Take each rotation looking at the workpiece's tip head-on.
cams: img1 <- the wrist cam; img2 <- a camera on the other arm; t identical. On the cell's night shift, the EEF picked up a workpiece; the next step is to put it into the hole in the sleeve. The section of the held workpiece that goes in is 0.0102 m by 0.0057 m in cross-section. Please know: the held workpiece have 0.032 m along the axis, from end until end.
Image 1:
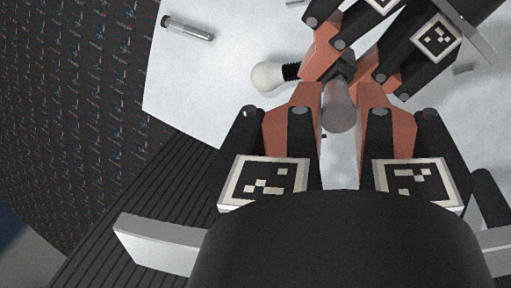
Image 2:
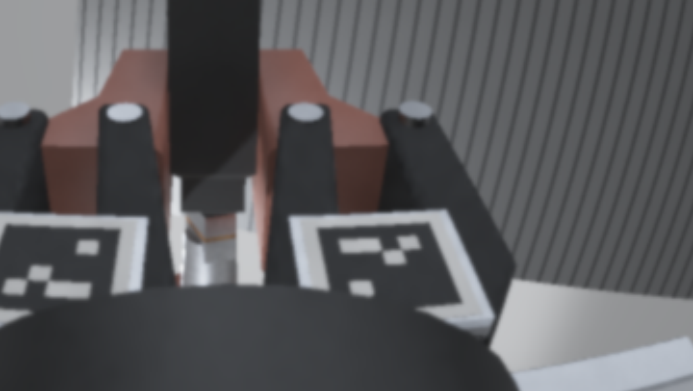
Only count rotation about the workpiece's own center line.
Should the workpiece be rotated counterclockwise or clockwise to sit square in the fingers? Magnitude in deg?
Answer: Counterclockwise, 31 degrees
